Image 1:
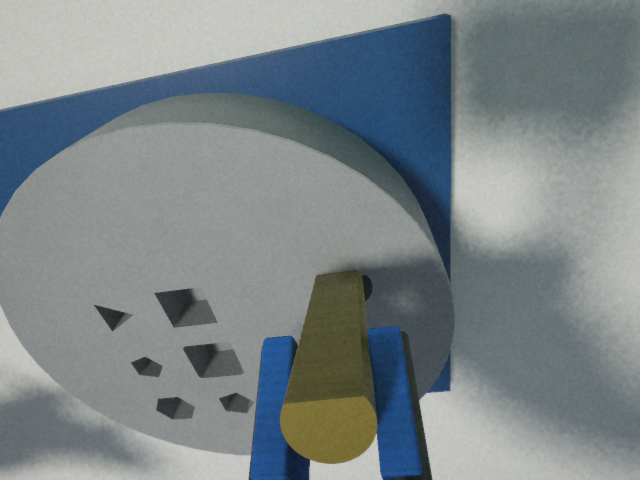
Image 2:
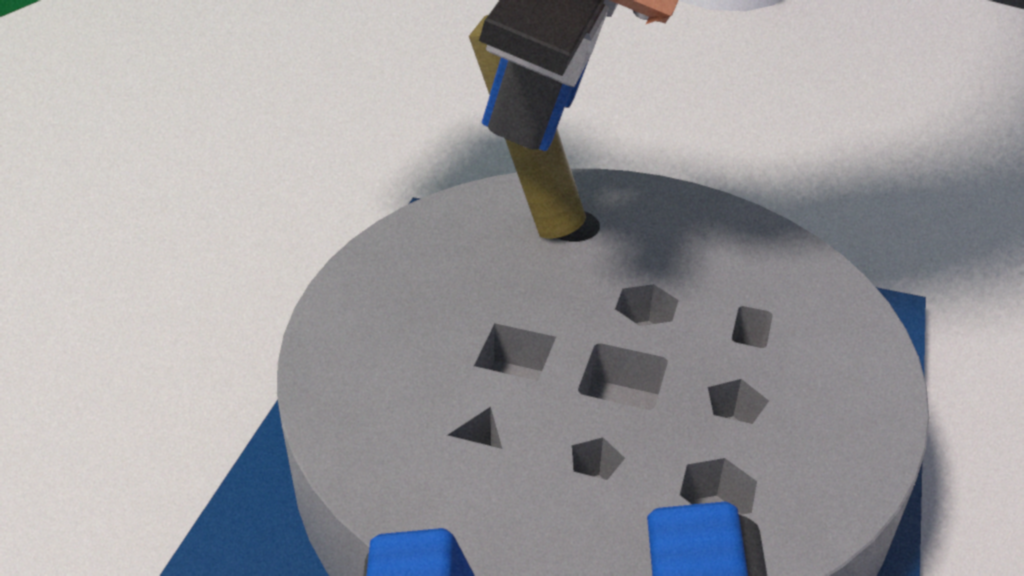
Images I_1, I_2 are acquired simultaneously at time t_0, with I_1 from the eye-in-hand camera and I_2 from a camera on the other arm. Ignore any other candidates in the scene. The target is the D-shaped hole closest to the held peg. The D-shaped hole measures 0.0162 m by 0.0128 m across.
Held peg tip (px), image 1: (338, 285)
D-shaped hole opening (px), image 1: (347, 288)
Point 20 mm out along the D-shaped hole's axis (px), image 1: (349, 334)
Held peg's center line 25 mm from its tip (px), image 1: (336, 320)
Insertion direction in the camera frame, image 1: [0.04, -0.57, 0.82]
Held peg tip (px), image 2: (559, 223)
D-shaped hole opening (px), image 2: (572, 225)
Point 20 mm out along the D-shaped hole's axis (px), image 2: (575, 168)
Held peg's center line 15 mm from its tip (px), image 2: (544, 179)
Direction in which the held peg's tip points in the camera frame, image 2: [0.31, 0.80, 0.52]
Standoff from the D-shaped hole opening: 1.8 mm
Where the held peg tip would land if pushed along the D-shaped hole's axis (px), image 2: (559, 227)
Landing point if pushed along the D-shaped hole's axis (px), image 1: (338, 281)
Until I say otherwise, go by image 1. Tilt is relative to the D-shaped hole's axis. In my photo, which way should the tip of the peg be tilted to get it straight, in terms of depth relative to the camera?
Toward the camera
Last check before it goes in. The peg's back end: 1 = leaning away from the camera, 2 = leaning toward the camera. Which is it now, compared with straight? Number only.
2
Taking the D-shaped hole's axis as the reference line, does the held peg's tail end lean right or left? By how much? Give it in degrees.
1 degree left
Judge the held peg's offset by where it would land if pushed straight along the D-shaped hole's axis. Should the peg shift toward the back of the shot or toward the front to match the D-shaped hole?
Toward the back
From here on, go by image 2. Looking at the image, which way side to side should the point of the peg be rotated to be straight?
Left
